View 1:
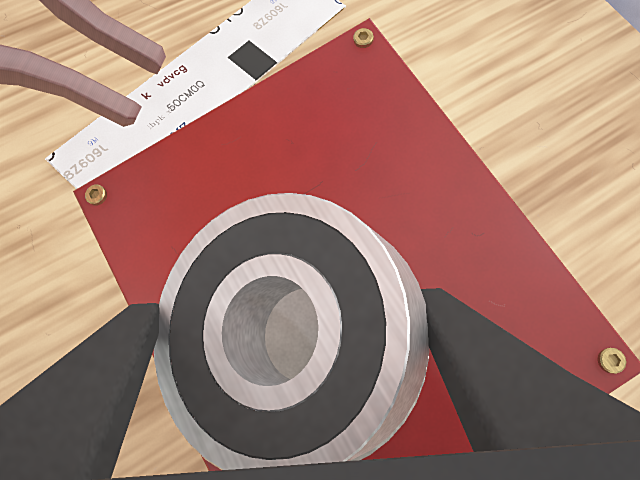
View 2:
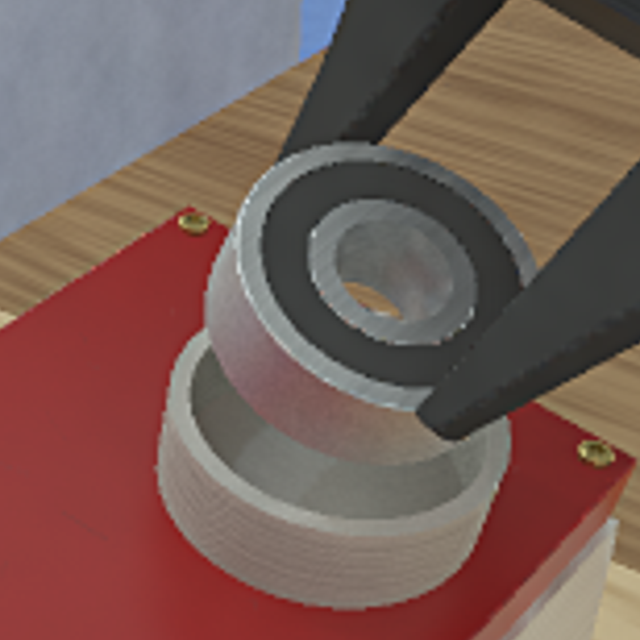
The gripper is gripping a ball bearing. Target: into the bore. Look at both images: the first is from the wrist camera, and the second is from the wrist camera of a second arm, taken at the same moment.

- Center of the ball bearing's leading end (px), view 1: (306, 334)
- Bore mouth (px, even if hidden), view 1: (302, 339)
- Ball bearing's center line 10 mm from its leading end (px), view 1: (282, 331)
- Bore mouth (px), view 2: (339, 408)
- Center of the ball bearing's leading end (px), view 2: (354, 329)
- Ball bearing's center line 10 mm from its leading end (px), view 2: (380, 290)
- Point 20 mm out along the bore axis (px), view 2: (368, 306)
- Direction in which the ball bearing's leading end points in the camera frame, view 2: [-0.19, 0.47, 0.86]
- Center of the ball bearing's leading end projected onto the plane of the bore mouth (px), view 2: (334, 397)
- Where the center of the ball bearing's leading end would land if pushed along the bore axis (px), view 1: (314, 341)
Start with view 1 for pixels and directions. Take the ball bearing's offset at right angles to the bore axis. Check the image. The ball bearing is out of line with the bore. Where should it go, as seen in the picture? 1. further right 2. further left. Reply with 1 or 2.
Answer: 2
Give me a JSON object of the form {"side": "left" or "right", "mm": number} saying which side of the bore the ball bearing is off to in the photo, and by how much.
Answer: {"side": "right", "mm": 2.4}
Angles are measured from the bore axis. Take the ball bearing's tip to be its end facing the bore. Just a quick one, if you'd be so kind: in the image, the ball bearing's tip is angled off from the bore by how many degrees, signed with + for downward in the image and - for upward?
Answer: -3°
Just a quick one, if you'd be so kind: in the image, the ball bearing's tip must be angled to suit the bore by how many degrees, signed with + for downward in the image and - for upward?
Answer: +3°
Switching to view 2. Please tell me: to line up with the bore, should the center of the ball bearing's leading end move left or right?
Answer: Right
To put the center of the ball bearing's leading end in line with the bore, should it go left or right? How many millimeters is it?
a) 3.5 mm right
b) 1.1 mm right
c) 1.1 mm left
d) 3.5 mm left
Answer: b
